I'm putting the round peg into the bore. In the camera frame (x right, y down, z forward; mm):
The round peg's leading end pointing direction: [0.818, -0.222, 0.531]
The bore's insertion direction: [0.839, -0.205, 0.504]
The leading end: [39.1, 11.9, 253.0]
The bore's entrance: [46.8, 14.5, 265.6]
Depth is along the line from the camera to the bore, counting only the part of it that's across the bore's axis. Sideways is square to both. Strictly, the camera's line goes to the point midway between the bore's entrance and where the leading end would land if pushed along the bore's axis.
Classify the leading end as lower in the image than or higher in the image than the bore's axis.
Higher
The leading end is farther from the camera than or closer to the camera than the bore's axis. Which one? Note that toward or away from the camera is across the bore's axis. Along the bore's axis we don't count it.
Closer
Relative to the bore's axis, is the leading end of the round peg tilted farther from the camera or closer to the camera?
Farther
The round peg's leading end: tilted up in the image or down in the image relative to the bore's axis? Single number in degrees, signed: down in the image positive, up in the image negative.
-1
